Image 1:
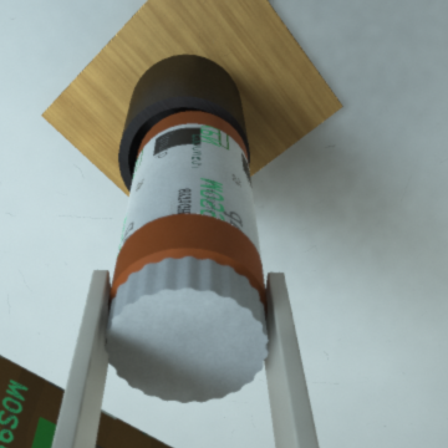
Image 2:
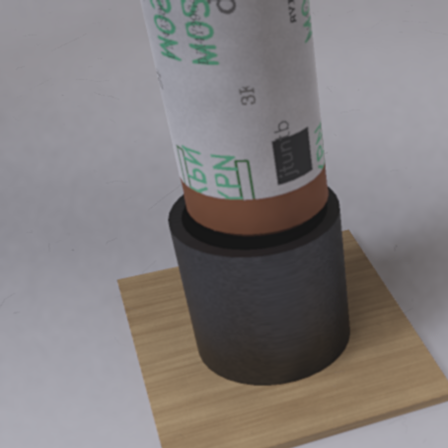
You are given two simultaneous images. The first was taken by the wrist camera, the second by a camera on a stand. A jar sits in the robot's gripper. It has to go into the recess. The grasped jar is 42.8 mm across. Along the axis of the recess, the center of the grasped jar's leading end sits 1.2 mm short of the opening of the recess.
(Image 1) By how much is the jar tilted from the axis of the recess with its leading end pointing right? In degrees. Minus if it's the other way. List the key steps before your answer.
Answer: Leading end at (192, 163)
50 mm back along its center line: (189, 234)
If it were straight, that would be at (191, 235)
The difference has a component of 1.8 px left
At about 3.12 px/mm, that's 1.8 / 3.12 = 0.6 mm
Its rear end leans asin(0.6 / 50) = 1° that way, so its leading end points right
Final answer: 1
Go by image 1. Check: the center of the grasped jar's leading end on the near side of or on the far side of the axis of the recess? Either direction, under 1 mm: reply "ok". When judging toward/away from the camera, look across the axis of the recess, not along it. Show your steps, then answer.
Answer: Image 1: leading end at (192, 163), recess at (183, 162)
Image 2: leading end at (259, 201), recess at (255, 210)
Let g be the gap along the axis, d the offset away from image 1's camera, and s the offset to the right in image 1
s ≈ 3.3 mm
In image 1 it looks 0.2 mm out along the axis: 0.44 g + 0.9 d - 0.02 s = 0.2
In image 2 it looks 2.5 mm out along the axis: 0.86 g - 0.27 d + 0.42 s = 2.5
Solving: g = 1.2 mm, d = -0.3 mm
Final answer: ok
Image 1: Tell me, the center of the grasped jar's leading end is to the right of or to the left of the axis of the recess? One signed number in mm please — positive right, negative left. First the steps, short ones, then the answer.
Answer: Leading end at (192, 163), recess at (183, 162)
Gap along the axis ≈ 1.2 mm
Pushed straight in, it lands at (192, 162)
Its miss has a component of 8.4 px right
Scale that way ≈ 2.55 px/mm
Offset = 8.4 / 2.55 = 3.3 mm
Final answer: 3.3
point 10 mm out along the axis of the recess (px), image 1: (183, 175)
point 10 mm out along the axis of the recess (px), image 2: (250, 181)
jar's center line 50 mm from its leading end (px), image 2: (233, 40)
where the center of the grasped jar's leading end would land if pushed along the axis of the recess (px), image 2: (259, 205)
